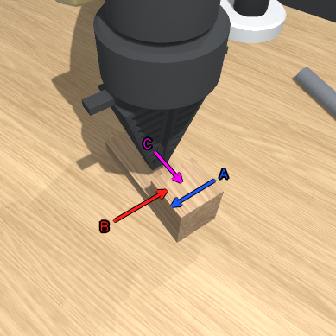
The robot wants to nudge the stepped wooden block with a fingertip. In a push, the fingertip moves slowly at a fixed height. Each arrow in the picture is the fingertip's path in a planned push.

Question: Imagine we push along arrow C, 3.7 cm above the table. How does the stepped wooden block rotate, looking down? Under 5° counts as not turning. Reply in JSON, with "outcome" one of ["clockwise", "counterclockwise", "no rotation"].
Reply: {"outcome": "no rotation"}
